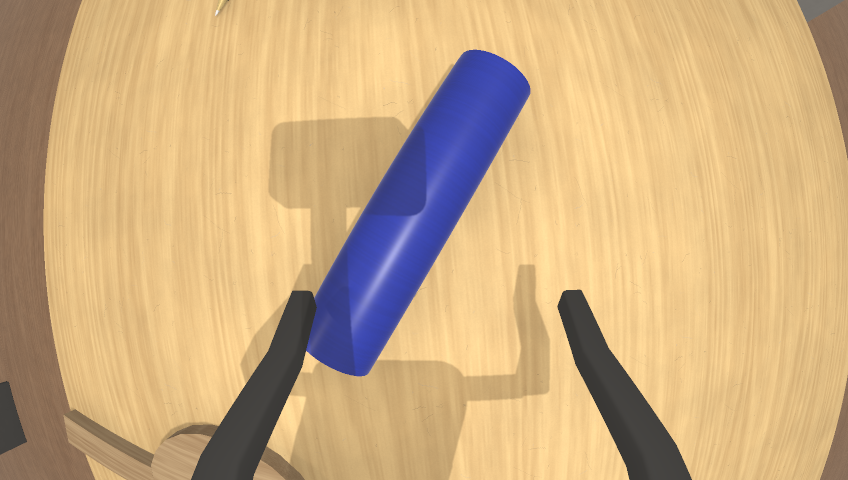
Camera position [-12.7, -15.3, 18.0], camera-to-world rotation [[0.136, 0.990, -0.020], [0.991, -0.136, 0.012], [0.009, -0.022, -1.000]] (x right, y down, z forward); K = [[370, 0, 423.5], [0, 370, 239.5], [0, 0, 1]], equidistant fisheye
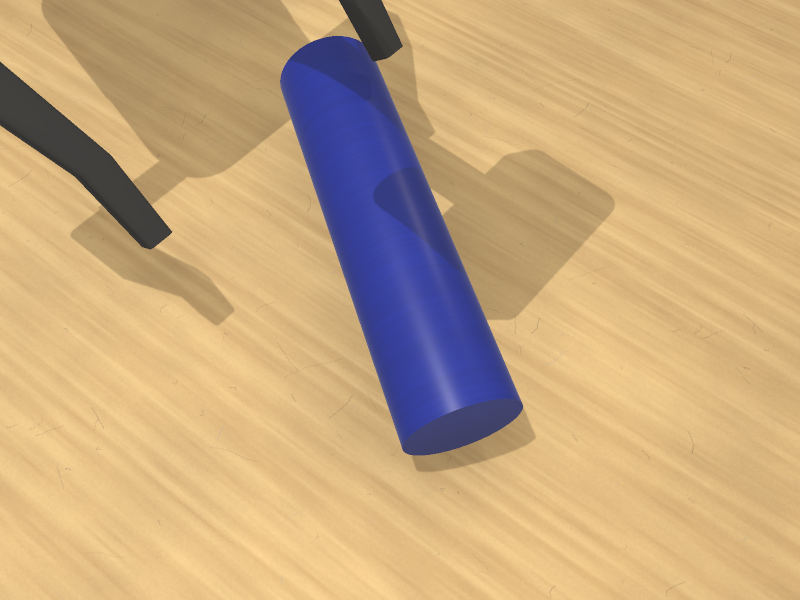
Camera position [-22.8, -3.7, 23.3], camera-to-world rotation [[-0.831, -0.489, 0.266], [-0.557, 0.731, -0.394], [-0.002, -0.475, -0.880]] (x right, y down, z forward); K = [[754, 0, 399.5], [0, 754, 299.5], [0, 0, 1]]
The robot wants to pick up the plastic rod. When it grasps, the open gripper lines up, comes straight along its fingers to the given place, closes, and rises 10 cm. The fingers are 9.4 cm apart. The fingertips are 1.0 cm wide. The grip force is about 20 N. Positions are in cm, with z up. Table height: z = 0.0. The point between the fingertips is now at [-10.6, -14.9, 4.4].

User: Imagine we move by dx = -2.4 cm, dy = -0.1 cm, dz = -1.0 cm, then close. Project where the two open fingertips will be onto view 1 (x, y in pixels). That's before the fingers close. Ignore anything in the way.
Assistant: [311, 239] and [543, 239]

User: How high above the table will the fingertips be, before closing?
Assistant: 3.4 cm

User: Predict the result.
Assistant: It slips out of the fingers as they lift.
